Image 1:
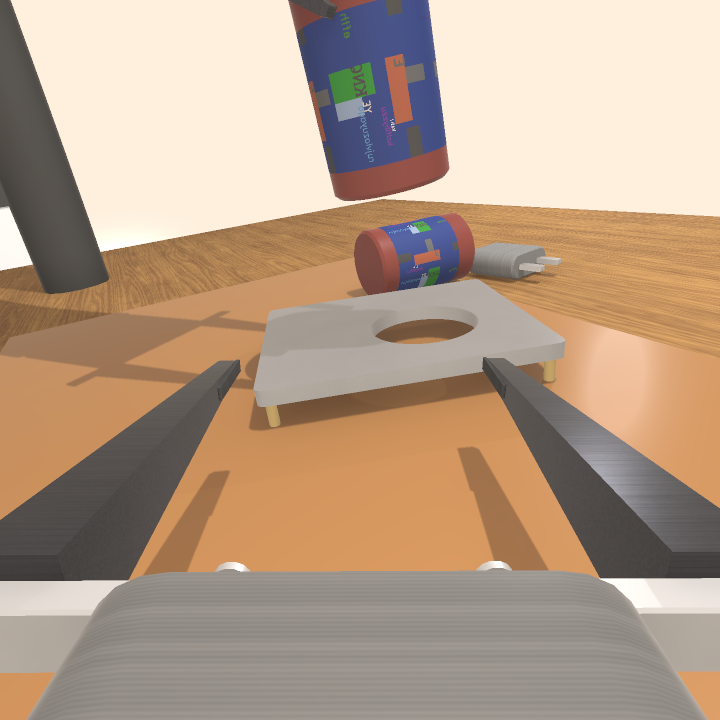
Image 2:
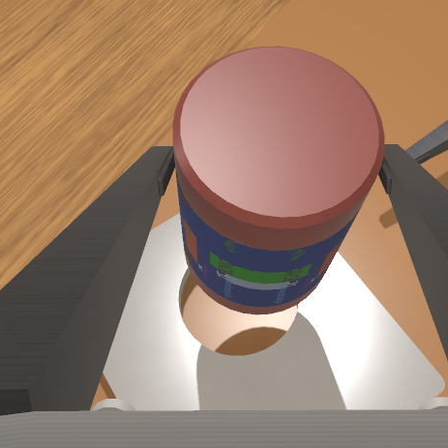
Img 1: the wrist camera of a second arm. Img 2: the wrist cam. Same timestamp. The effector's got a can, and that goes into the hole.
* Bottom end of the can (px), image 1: (391, 185)
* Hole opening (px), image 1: (423, 323)
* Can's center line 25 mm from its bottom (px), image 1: (380, 126)
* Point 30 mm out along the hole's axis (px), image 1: (419, 267)
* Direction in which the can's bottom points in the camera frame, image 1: [0.22, 0.86, 0.46]
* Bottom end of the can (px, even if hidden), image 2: (257, 243)
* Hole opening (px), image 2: (239, 294)
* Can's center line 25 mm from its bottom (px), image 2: (262, 215)
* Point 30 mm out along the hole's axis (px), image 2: (235, 270)
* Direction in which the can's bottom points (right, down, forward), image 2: [-0.09, 0.48, 0.87]
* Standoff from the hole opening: 71.2 mm
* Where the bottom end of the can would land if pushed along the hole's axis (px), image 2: (262, 306)
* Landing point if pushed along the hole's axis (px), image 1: (404, 330)

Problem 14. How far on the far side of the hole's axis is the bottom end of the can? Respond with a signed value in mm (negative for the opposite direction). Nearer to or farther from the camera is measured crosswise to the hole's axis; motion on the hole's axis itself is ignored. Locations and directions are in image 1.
-7.4

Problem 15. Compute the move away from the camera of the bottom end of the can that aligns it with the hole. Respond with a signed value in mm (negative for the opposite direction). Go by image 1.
7.4

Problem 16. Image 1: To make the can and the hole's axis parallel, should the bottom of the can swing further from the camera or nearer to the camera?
Nearer

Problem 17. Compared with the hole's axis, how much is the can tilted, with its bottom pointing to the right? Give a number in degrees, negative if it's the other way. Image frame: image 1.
5

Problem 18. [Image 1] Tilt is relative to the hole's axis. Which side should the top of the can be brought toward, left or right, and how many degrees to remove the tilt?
Right, 5°

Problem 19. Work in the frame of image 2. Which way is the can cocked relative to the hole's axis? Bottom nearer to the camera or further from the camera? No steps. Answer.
Further

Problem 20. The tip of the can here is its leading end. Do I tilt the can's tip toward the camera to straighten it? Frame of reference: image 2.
Yes.

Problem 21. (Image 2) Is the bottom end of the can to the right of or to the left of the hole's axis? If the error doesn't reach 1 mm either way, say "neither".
Right

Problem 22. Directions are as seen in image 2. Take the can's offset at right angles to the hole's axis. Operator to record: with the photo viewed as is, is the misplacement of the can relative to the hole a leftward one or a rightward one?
Rightward
